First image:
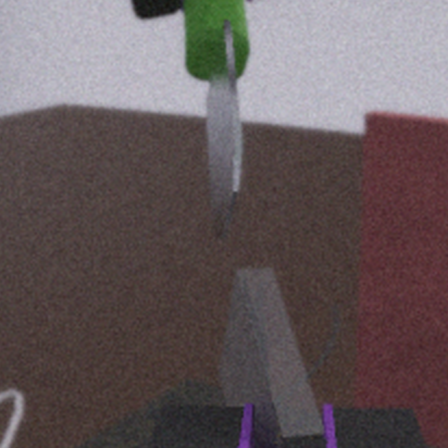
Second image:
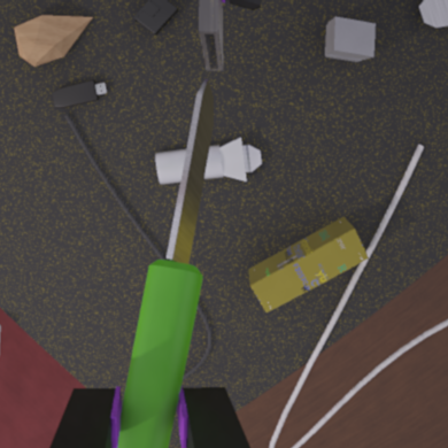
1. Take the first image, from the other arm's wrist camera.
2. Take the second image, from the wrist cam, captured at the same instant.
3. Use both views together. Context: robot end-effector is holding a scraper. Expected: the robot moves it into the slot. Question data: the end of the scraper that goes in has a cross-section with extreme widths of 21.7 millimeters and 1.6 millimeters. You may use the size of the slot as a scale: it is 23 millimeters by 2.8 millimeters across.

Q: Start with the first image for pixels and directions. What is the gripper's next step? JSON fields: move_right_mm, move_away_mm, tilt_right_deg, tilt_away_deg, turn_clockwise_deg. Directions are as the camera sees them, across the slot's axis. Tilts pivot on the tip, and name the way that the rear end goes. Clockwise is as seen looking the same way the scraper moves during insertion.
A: {"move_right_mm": -2.5, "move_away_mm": 7.7, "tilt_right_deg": -7, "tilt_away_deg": -2, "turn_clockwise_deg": 4}
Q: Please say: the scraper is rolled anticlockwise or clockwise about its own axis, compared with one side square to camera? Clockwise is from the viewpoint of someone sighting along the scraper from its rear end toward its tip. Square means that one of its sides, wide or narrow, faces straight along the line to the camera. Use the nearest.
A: anticlockwise
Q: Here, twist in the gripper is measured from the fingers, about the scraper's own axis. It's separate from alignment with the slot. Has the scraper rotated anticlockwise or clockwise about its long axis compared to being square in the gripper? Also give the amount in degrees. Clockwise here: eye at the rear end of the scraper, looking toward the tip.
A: anticlockwise, 16°
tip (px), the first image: (229, 216)
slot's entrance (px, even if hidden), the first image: (243, 321)
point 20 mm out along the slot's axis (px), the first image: (222, 243)
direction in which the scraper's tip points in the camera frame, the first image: [0.10, 0.68, -0.73]
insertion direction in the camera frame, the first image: [0.23, 0.67, -0.70]
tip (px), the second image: (209, 88)
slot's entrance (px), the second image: (211, 52)
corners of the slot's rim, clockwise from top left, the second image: (204, 33), (213, 33), (218, 69), (210, 69)
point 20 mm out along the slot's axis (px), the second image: (211, 104)
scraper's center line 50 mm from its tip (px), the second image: (180, 248)
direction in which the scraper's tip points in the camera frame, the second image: [0.19, -0.98, -0.02]
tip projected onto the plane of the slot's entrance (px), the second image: (210, 39)
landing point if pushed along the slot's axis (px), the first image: (249, 288)
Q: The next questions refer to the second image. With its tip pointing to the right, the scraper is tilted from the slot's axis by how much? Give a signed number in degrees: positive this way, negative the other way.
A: +8
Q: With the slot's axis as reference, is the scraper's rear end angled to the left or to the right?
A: left
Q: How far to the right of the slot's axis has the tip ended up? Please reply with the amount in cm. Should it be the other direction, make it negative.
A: -0.06
